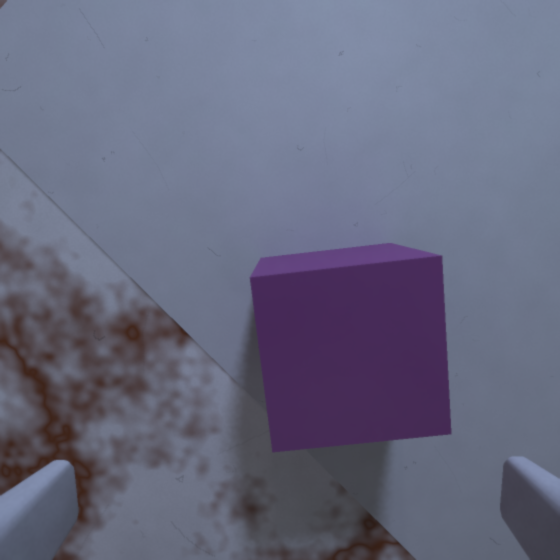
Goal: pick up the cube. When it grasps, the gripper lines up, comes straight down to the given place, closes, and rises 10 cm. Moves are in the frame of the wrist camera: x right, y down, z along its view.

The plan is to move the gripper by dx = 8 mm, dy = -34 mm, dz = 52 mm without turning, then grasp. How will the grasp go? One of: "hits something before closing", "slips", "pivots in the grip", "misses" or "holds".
holds

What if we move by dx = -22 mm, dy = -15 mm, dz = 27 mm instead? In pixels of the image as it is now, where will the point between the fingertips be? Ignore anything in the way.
(214, 394)

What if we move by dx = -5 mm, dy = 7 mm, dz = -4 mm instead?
(267, 529)

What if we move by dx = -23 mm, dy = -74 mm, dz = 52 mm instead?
(223, 217)

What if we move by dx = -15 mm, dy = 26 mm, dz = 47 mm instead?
(243, 492)
